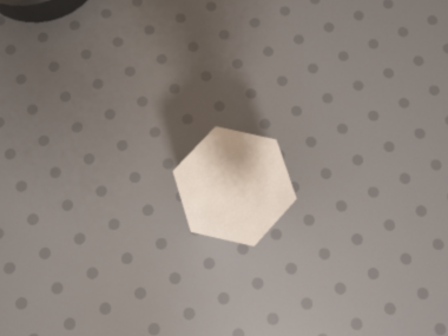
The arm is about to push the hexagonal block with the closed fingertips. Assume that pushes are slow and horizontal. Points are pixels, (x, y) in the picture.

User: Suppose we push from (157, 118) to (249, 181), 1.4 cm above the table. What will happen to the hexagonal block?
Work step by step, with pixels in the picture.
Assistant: In the picture, it goes mostly right.
The center of mass is at (232, 190).
The push's line passes above the center of mass.
Pushing right, above the center of mass, turns it clockwise.
Answer: It slides, and turns clockwise by about 50° (seen from above).
